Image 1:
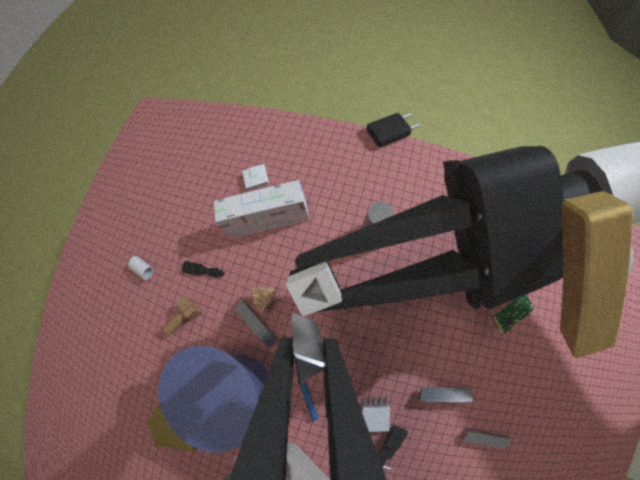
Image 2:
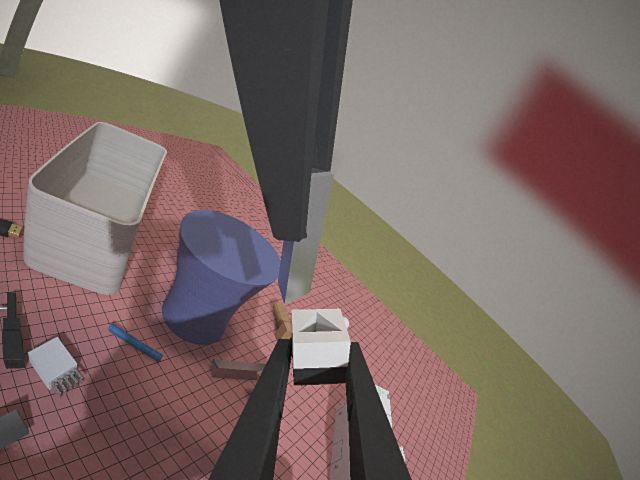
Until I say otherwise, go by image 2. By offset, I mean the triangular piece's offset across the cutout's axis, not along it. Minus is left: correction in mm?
12 mm
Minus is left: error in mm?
-12 mm
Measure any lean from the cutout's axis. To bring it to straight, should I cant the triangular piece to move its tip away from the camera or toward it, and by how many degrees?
Tip toward the camera, 9°
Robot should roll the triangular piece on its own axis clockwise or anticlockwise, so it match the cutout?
clockwise
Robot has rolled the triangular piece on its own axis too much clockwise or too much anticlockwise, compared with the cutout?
anticlockwise
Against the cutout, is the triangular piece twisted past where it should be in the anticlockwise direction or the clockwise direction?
anticlockwise
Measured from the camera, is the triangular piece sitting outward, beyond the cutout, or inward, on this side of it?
Outward
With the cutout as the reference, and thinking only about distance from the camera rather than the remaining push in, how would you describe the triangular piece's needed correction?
Closer to the camera
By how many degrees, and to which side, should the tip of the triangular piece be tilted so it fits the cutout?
8° to the right
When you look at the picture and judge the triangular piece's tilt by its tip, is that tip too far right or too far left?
The tip is too far left.
